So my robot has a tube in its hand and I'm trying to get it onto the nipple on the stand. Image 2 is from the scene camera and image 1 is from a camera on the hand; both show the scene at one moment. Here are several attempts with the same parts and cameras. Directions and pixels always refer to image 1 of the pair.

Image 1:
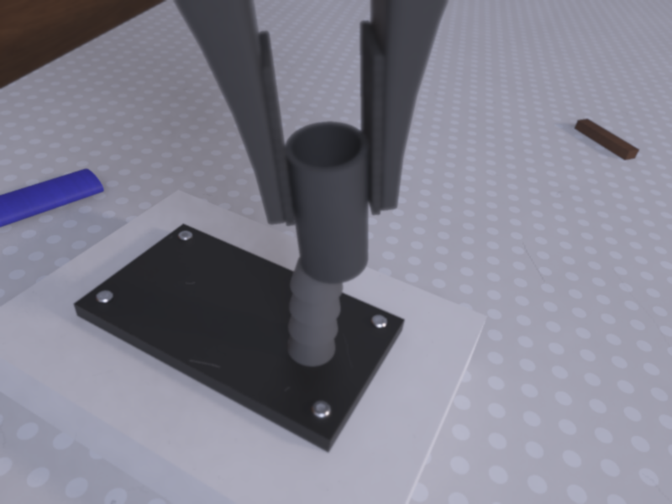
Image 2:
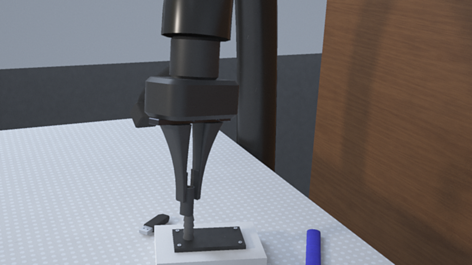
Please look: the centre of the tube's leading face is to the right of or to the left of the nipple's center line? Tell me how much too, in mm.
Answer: right, 3 mm
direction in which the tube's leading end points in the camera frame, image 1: [0.04, 0.67, 0.74]
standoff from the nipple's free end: 2 mm

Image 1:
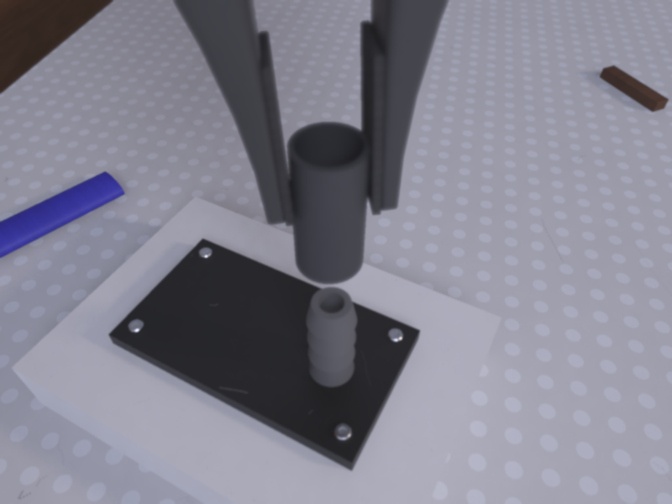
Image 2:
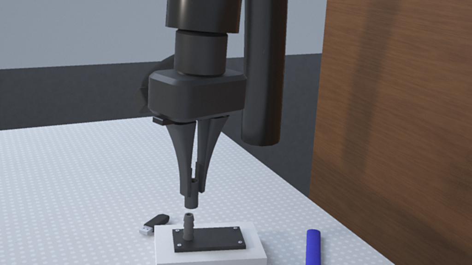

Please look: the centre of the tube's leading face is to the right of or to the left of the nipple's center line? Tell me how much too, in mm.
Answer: left, 1 mm
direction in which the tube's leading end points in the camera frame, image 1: [-0.01, 0.68, 0.73]
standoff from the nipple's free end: 11 mm

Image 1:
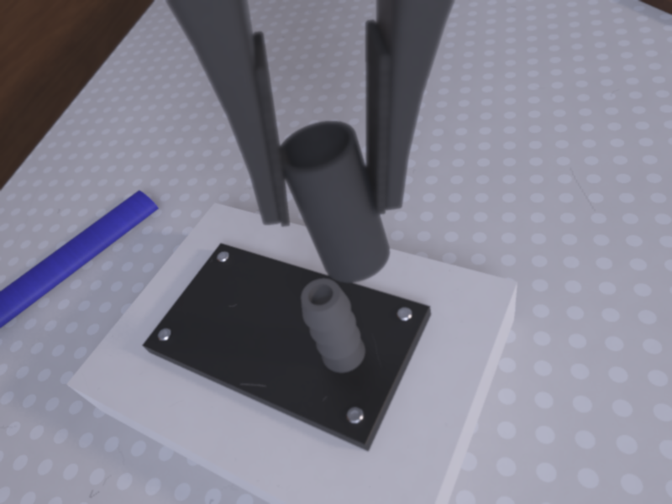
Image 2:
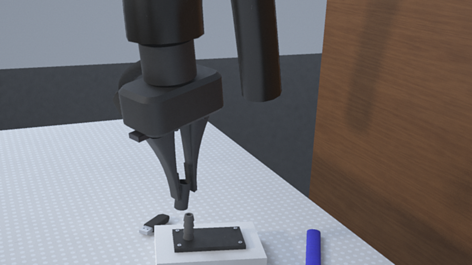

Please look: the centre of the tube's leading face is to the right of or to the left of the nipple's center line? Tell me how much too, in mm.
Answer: right, 10 mm
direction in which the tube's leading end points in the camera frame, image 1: [0.27, 0.66, 0.70]
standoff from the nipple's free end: 11 mm
